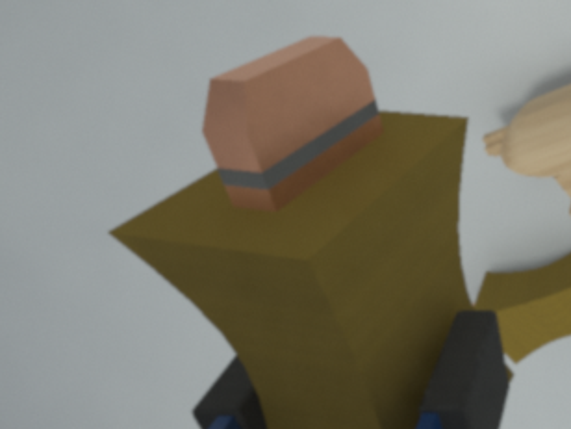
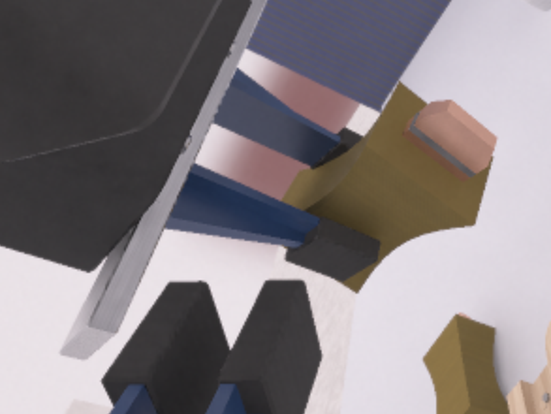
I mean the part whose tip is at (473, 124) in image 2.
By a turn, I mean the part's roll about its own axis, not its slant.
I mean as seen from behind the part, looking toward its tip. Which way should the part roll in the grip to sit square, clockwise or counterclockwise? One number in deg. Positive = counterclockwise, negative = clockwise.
-12

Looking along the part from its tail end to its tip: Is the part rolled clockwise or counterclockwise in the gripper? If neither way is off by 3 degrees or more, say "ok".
Counterclockwise
